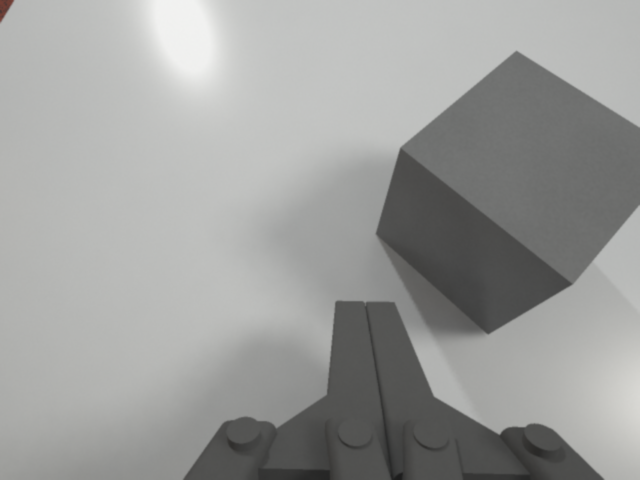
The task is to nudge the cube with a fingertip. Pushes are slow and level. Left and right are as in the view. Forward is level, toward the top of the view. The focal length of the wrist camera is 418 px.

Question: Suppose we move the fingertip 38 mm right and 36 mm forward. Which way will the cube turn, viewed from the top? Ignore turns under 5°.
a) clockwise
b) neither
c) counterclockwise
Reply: b
